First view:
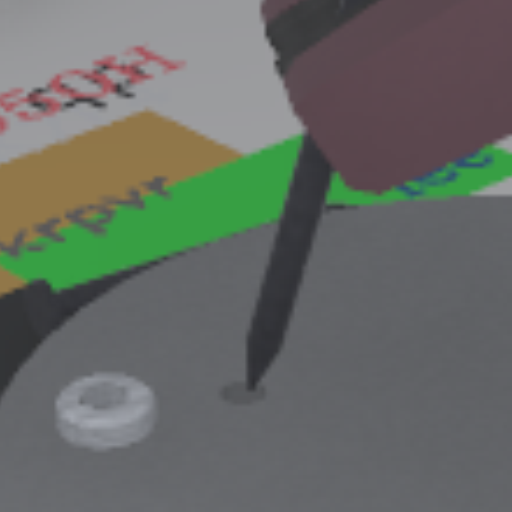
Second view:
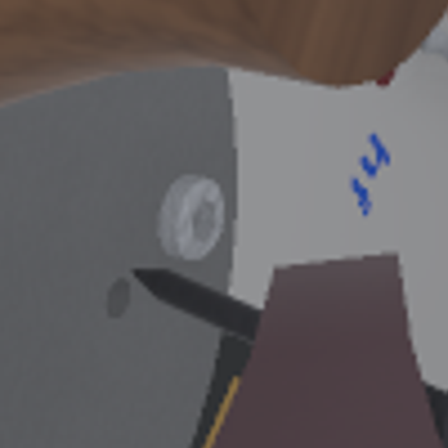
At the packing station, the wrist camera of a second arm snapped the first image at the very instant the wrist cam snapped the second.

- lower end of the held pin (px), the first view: (250, 389)
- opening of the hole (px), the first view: (243, 392)
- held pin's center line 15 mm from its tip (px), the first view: (308, 189)
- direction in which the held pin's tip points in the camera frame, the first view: [-0.23, 0.85, 0.47]
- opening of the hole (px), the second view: (118, 298)
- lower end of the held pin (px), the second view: (133, 271)
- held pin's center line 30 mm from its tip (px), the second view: (426, 403)
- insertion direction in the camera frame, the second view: [-0.86, -0.22, 0.45]
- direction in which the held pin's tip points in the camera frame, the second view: [-0.69, -0.31, 0.65]
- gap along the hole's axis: 0.20 cm
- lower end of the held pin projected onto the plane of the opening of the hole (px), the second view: (111, 265)
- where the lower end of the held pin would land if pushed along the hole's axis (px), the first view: (251, 416)
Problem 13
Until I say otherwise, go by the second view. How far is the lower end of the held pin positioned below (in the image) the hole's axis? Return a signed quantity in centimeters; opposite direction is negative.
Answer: -0.22
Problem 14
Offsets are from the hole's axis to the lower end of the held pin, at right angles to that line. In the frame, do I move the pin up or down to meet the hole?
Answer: down
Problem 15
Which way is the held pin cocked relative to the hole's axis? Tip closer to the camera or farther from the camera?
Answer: farther
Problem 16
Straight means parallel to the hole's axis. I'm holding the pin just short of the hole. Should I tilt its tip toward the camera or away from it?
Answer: Toward the camera.
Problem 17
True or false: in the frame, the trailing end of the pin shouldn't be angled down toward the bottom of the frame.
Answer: True
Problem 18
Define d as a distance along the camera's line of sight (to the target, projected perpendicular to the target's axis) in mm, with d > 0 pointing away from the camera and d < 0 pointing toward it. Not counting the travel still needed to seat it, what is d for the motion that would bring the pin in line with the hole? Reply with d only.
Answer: 2.0
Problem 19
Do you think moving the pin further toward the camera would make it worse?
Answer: Yes
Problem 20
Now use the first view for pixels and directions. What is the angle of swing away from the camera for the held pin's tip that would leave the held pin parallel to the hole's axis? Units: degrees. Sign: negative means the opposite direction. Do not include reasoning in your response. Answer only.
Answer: -2
